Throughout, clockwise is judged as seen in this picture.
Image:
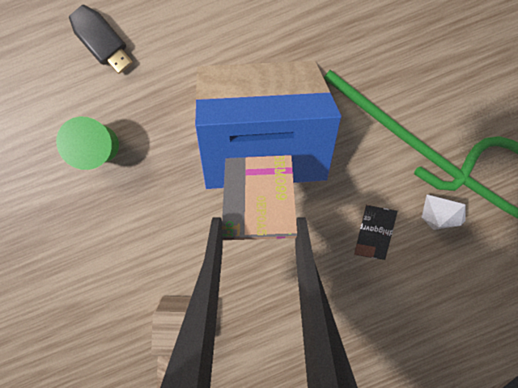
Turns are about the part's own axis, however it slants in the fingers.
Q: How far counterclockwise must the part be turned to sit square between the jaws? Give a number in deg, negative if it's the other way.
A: -3
